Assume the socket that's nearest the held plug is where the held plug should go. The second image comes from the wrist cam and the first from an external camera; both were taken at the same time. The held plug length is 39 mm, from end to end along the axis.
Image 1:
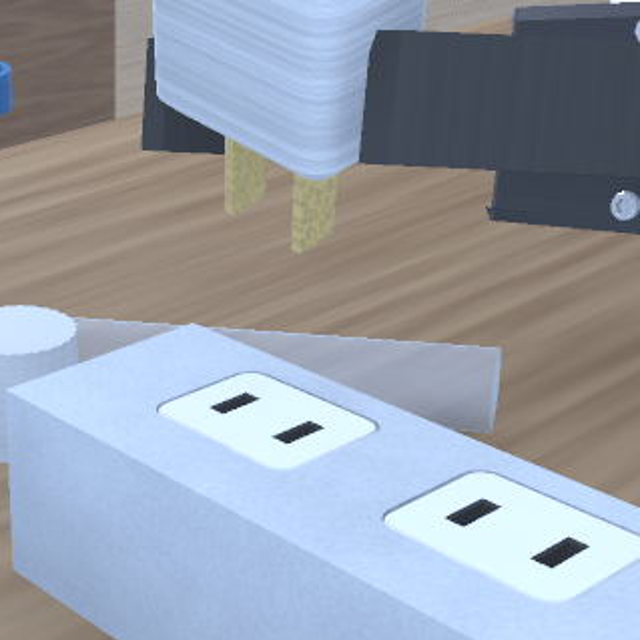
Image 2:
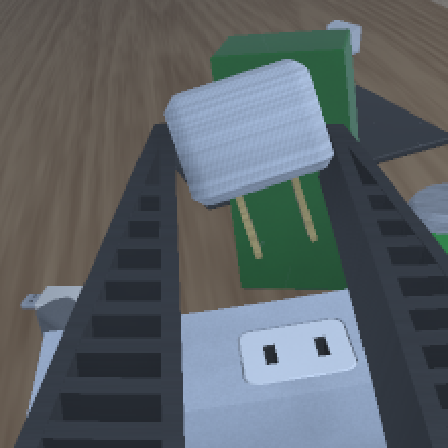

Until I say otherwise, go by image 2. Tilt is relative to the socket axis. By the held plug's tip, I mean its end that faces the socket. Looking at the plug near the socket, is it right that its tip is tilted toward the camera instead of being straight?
Yes

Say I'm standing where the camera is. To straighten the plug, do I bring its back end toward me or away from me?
Toward

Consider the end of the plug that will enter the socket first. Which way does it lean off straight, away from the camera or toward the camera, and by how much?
Toward the camera, 12°

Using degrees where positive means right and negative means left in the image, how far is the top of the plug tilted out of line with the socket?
-11°

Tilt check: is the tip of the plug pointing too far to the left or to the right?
right
